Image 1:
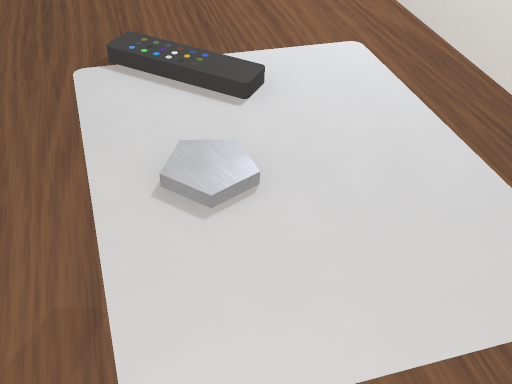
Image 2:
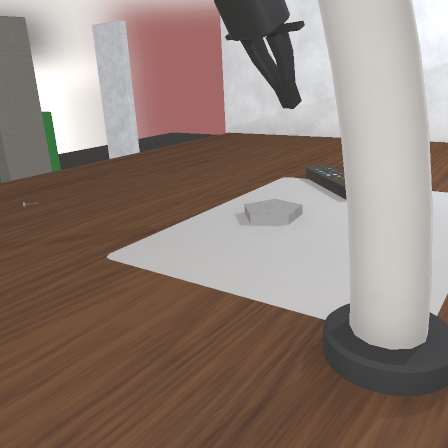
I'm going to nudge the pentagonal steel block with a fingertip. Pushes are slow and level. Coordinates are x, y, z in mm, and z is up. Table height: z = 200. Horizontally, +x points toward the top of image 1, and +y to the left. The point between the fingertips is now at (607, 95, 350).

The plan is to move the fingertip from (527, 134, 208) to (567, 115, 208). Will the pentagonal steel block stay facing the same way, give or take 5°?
No
